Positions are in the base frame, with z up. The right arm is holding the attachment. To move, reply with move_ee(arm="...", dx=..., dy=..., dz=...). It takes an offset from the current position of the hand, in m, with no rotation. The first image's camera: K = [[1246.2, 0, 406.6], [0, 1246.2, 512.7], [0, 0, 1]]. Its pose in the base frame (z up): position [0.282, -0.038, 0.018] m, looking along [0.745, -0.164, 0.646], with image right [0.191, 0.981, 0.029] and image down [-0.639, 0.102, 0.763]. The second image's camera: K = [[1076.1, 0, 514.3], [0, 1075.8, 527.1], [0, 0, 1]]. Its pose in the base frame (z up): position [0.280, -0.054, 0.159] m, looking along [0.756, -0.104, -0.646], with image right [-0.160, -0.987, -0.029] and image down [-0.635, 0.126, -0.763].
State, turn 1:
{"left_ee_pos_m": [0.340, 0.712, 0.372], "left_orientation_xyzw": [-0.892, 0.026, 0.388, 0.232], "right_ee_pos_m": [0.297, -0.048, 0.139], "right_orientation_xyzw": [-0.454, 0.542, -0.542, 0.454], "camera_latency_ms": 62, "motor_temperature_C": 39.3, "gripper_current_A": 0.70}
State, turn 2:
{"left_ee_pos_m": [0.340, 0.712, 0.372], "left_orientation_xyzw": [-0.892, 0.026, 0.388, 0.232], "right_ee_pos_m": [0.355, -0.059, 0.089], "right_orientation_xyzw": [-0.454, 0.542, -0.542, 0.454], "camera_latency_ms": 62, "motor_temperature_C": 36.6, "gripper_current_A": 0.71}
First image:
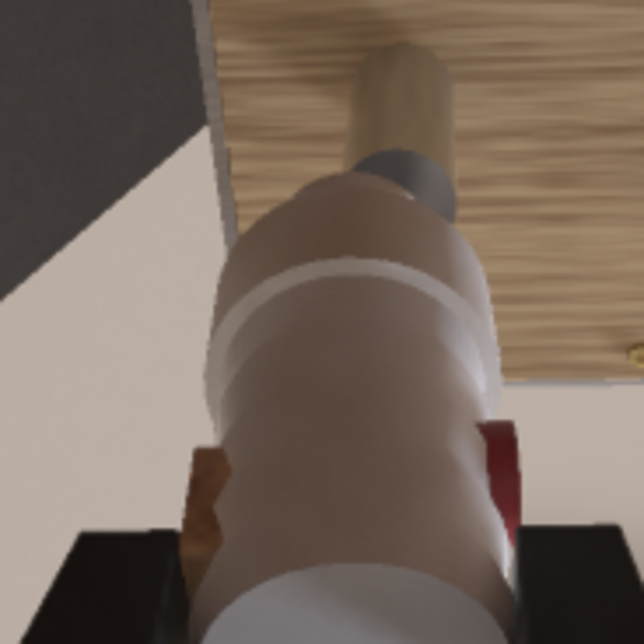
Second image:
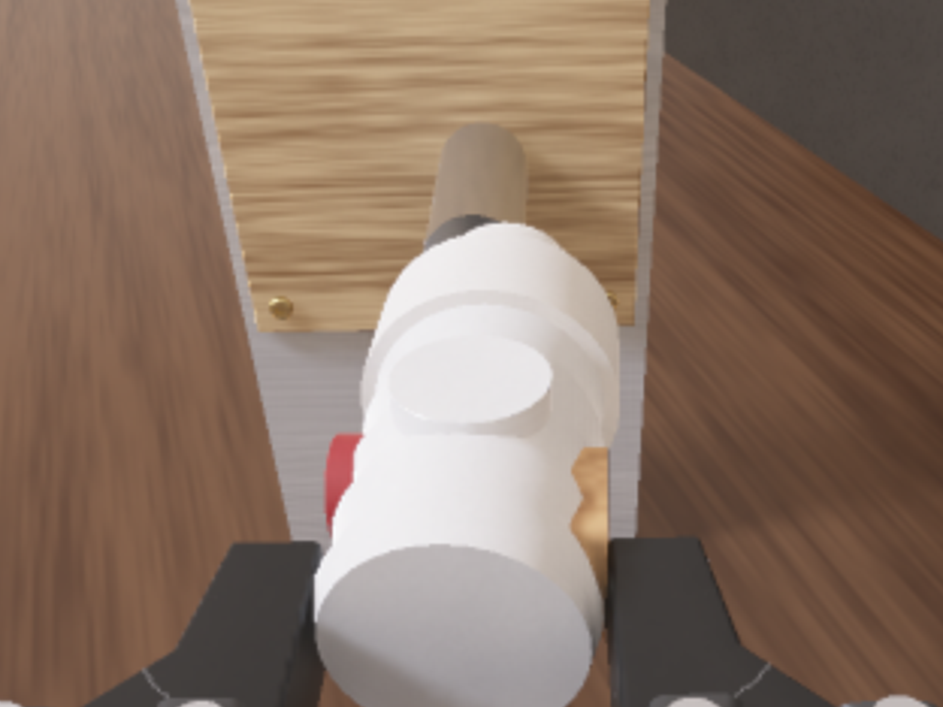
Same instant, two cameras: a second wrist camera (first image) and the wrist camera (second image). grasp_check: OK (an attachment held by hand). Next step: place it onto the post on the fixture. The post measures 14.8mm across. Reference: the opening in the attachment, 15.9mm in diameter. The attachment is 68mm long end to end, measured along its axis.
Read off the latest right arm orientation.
[-0.454, 0.542, -0.542, 0.454]
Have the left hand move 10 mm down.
move_ee(arm="left", dx=0.000, dy=0.000, dz=-0.010)
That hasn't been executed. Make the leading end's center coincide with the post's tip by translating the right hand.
move_ee(arm="right", dx=0.010, dy=0.003, dz=-0.001)
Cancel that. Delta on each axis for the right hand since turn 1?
[0.058, -0.011, -0.050]
